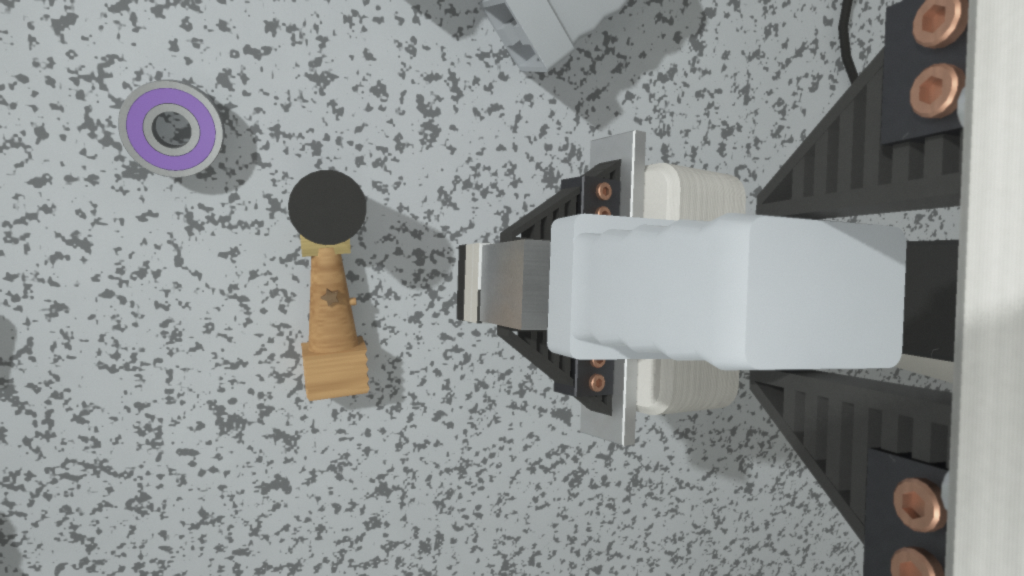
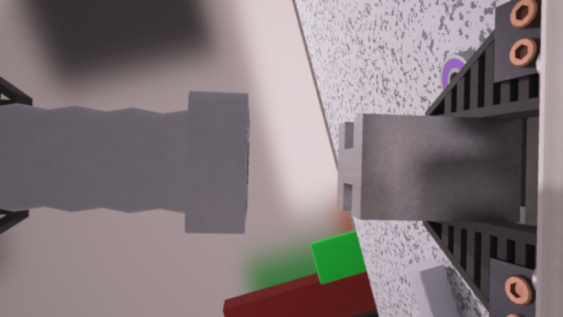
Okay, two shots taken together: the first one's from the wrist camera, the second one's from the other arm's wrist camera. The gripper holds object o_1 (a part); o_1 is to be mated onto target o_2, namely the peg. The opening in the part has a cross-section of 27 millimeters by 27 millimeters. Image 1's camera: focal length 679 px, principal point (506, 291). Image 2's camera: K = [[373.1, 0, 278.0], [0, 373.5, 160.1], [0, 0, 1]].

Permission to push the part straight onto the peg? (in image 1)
Yes. It's lined up and straight, so slide it straight on.
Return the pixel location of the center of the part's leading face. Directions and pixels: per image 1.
(609, 287)
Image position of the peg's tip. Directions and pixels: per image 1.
(564, 286)
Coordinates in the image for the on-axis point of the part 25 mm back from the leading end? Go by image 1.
(665, 289)
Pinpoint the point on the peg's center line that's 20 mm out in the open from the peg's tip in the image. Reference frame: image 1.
(596, 287)
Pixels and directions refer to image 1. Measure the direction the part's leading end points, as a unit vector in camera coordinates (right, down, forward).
[-0.33, -0.02, 0.94]
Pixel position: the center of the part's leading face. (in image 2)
(247, 163)
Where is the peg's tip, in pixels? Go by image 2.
(348, 166)
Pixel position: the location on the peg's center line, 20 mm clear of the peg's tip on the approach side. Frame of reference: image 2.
(273, 164)
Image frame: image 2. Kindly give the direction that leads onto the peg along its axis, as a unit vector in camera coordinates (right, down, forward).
[1.00, 0.03, 0.06]
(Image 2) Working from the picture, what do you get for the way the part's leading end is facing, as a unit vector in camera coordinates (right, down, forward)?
[1.00, 0.03, 0.06]
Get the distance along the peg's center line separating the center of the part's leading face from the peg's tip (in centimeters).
2.69
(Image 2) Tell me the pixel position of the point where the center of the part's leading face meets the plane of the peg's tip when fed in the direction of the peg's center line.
(348, 166)
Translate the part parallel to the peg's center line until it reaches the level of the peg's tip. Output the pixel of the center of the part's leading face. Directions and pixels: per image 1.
(564, 286)
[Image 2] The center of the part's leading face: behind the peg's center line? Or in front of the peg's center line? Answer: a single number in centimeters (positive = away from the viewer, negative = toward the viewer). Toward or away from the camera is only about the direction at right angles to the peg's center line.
0.00
